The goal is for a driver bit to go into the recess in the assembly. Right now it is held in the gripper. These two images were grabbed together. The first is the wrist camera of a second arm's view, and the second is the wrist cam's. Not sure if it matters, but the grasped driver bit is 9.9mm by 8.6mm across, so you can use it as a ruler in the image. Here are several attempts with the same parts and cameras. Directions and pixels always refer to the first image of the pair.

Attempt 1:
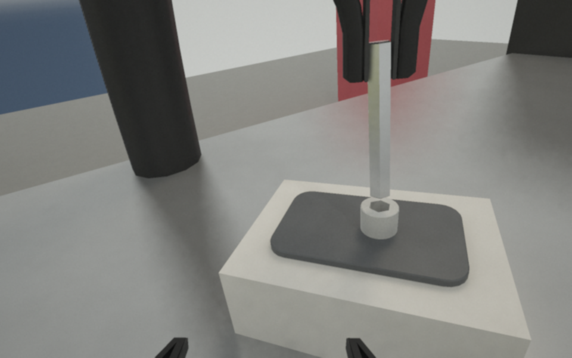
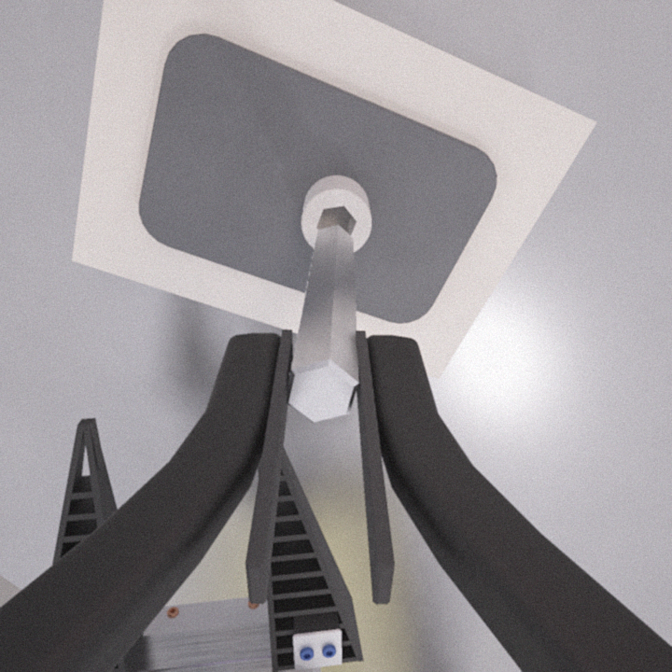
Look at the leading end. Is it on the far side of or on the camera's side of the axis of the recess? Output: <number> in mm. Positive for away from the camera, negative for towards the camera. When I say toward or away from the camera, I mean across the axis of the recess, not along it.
-2.0

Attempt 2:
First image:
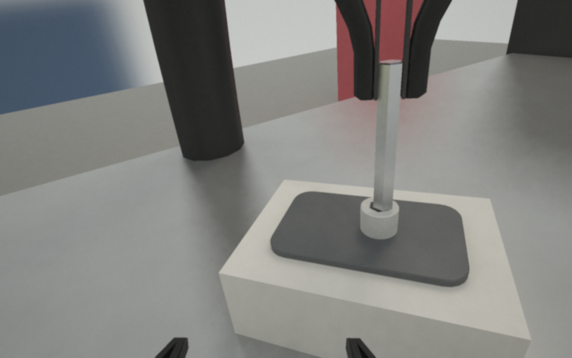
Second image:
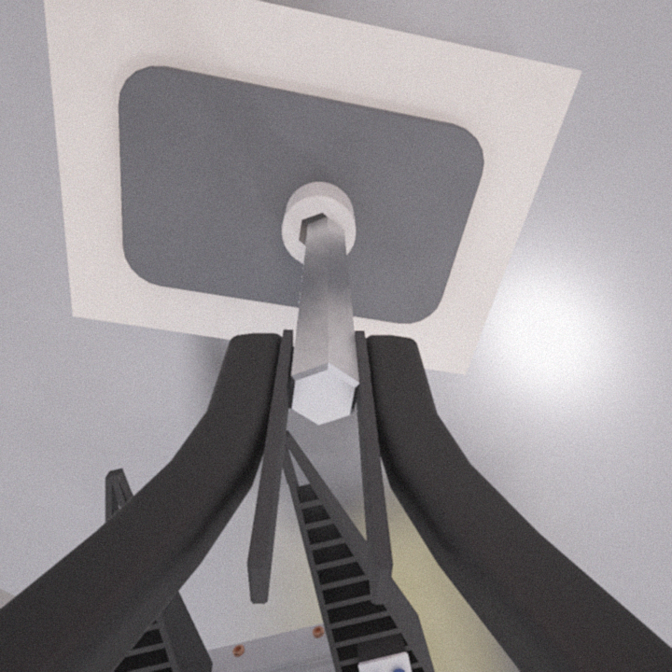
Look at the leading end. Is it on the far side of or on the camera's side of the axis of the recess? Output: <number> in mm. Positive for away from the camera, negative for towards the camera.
-0.4

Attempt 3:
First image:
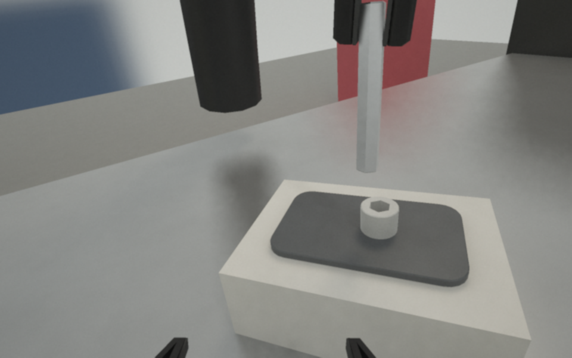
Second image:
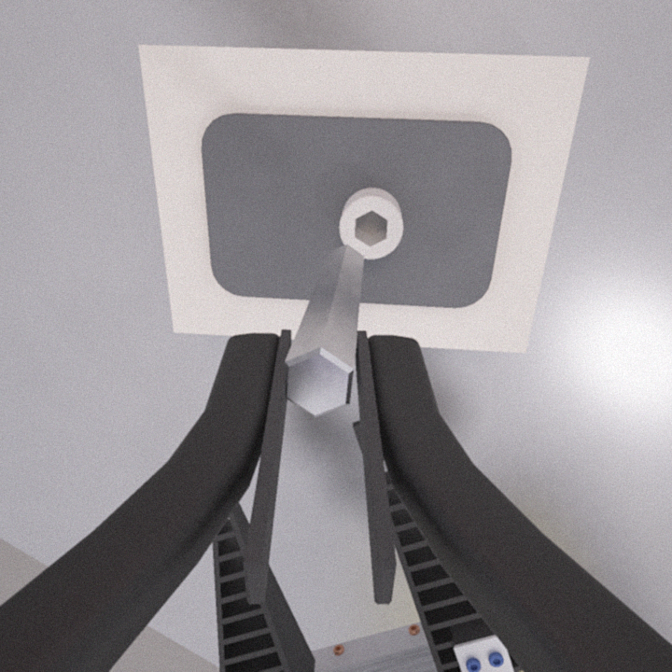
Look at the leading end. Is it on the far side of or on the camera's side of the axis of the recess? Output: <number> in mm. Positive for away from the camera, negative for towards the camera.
-2.9

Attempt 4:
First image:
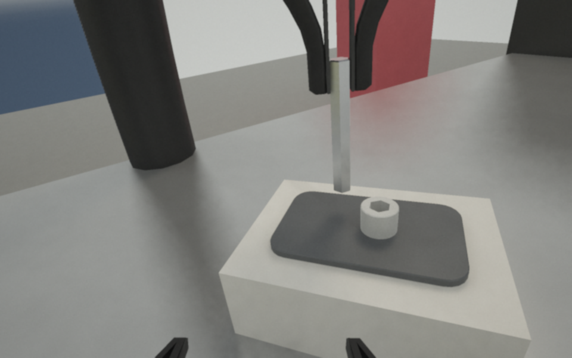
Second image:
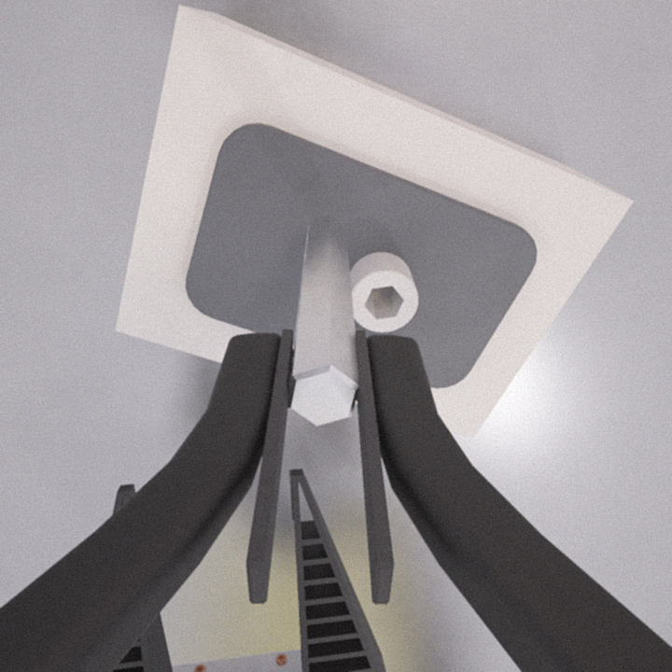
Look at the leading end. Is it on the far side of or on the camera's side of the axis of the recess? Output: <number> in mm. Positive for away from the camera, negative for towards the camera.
14.8

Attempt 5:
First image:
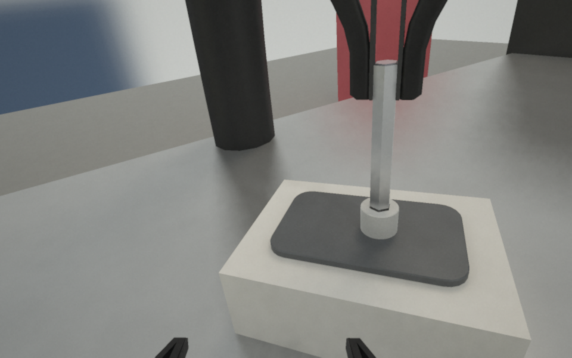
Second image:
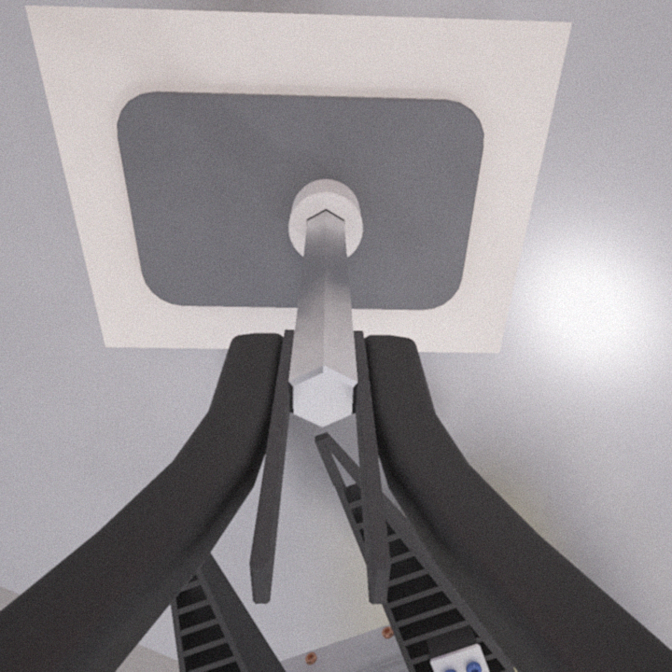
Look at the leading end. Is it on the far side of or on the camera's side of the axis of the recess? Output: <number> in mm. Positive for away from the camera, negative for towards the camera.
0.0
